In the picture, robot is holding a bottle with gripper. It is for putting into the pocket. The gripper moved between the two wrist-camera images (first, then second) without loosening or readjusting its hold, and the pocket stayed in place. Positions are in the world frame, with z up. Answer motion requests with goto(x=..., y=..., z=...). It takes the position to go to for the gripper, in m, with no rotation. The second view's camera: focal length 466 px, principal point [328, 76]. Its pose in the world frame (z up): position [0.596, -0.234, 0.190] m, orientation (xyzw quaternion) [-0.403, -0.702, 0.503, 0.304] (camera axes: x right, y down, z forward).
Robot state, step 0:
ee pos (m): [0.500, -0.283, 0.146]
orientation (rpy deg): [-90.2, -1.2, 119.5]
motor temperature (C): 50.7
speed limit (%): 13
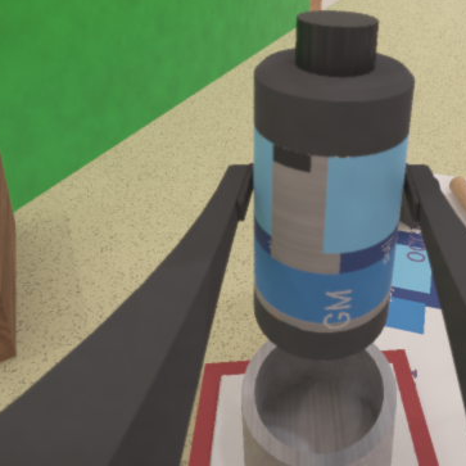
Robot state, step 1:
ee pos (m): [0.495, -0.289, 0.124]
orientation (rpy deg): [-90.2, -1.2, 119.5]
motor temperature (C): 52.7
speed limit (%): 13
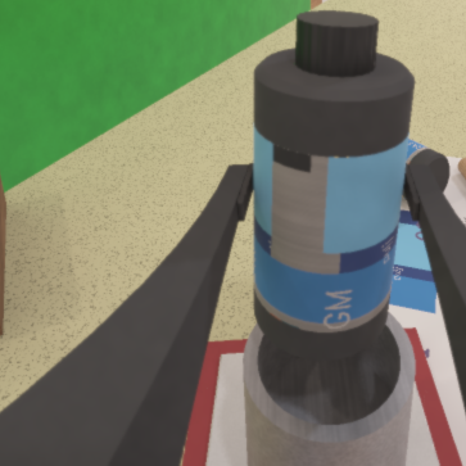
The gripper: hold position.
goto(x=0.495, y=-0.289, z=0.124)
